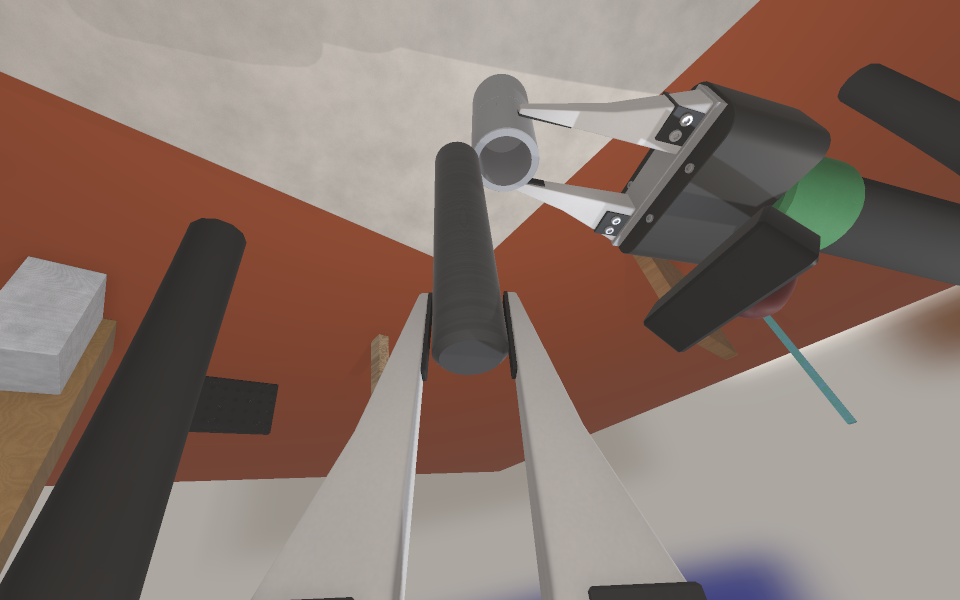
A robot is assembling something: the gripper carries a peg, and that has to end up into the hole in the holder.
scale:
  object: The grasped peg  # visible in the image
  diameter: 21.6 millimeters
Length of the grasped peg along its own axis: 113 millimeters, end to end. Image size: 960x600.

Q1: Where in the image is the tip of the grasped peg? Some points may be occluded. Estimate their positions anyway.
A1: (457, 162)
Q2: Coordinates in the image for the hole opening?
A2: (505, 162)
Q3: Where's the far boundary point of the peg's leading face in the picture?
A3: (458, 178)
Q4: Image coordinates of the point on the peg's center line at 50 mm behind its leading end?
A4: (461, 222)
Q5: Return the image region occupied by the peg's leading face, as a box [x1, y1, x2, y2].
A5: [439, 144, 474, 178]
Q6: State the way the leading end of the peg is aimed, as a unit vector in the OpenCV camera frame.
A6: [-0.08, -0.74, 0.66]
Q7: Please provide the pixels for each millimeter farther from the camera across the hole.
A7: 1.9
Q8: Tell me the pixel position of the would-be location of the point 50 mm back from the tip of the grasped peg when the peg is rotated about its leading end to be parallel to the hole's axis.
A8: (452, 228)
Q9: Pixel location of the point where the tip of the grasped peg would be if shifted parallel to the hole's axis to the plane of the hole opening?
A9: (457, 158)
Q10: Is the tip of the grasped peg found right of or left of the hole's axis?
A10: Left
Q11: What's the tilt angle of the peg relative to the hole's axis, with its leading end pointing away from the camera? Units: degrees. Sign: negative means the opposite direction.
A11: 3
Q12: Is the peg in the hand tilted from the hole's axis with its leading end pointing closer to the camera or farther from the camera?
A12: Farther
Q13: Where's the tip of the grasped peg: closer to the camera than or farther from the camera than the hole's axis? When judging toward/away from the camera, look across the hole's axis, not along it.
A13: Closer
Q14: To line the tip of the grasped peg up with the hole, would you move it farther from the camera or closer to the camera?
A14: Farther
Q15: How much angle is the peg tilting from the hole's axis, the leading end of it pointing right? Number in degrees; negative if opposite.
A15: -4
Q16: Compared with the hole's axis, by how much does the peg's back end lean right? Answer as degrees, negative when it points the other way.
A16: 4
